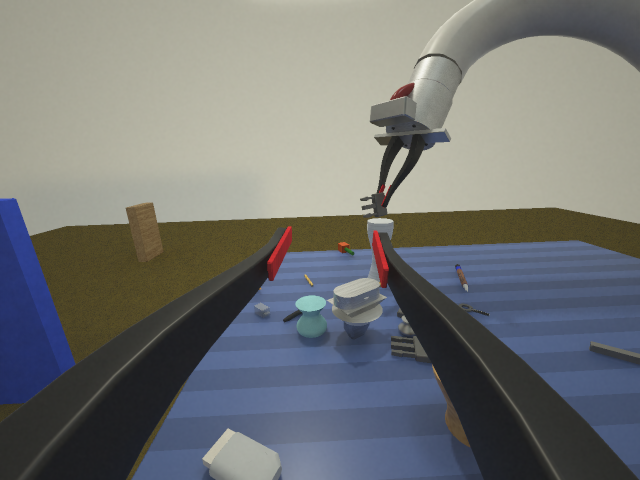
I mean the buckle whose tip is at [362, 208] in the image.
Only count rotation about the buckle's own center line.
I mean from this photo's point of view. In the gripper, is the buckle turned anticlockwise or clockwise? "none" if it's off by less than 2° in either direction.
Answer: anticlockwise
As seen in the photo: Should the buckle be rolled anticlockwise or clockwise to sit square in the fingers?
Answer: clockwise
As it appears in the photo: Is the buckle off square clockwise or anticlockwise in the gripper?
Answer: anticlockwise
